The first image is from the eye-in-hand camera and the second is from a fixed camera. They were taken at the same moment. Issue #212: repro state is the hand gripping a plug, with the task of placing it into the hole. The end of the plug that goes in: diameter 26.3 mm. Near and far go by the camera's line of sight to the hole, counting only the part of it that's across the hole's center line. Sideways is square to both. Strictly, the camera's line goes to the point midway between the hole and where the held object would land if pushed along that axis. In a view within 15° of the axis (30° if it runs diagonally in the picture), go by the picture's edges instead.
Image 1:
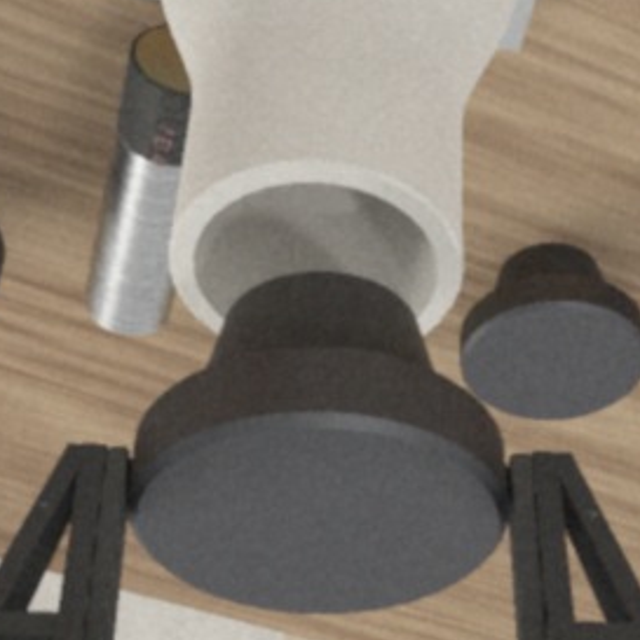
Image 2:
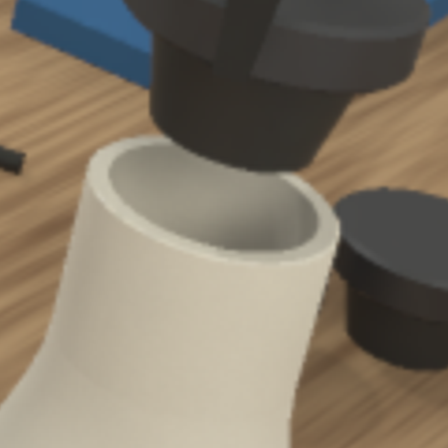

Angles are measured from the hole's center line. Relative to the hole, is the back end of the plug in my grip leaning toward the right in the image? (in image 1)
Yes
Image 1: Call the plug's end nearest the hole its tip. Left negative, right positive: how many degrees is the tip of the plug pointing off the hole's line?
-2°
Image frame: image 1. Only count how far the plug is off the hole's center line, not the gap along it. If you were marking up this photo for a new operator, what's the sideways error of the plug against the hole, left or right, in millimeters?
Right, 1.1 mm
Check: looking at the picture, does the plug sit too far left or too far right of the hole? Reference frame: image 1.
Too far right
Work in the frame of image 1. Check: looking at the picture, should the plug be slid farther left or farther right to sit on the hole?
Farther left
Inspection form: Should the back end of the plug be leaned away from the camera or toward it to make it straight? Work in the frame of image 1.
The back end should be leaned 2° toward the camera.
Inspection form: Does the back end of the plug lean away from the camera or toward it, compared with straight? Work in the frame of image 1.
The back end leans 2° away from the camera.
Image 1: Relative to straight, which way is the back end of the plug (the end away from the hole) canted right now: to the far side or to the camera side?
Far side
